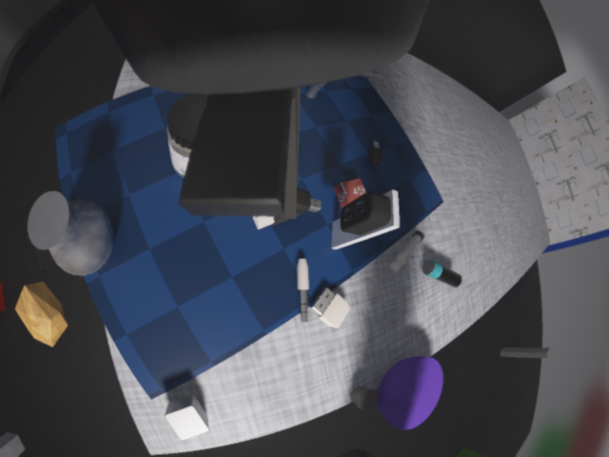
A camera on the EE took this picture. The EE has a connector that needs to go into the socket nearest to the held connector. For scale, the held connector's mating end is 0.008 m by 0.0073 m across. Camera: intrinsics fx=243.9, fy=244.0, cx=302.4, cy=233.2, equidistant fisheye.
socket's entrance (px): (347, 214)
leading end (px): (318, 206)
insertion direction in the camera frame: [0.92, 0.18, 0.35]
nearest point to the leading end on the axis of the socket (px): (317, 206)
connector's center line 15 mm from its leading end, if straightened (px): (299, 201)
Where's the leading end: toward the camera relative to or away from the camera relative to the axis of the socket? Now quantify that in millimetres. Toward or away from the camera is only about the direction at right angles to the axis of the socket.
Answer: toward, 1 mm
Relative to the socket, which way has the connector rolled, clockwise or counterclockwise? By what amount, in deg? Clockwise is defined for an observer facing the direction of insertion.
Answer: Hard to tell from this view: somewhere between 30° clockwise and 14° counterclockwise. A closer look or another angle would help.
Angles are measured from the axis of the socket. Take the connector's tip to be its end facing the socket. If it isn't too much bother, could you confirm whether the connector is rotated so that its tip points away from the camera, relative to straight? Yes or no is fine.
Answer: Yes
